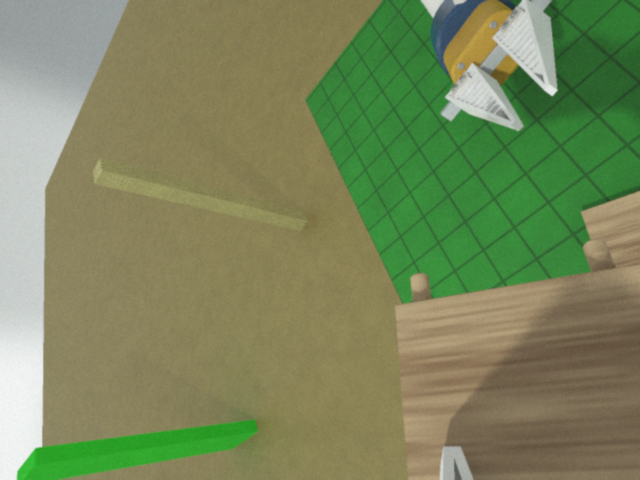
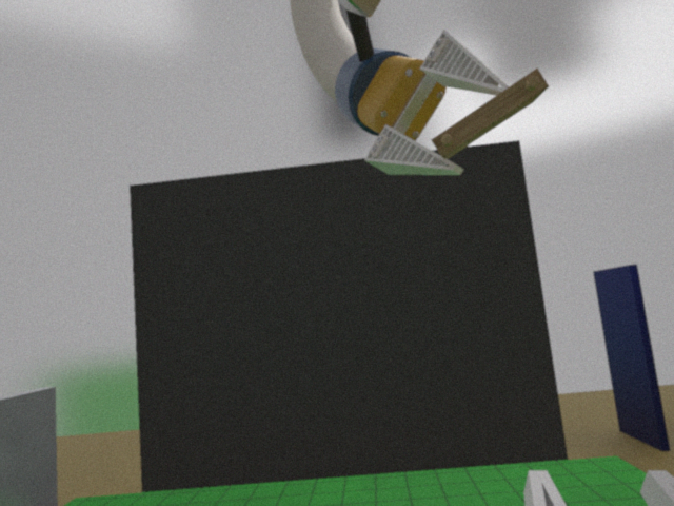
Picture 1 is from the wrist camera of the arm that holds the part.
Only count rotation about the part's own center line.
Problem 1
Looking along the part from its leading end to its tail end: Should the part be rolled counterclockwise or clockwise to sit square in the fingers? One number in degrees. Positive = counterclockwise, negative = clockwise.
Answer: +25

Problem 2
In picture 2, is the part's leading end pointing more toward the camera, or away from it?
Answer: toward
